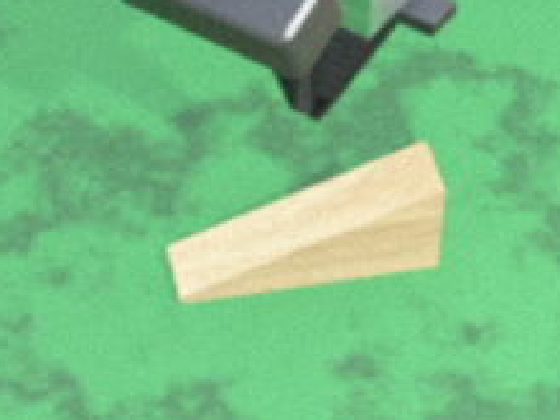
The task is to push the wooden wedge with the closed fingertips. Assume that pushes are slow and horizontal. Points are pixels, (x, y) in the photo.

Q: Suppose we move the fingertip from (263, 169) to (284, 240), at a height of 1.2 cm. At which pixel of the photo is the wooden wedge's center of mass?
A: (339, 229)

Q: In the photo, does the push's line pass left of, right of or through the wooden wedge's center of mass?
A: Left of it

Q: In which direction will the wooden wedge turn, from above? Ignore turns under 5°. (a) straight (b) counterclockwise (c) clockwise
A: b
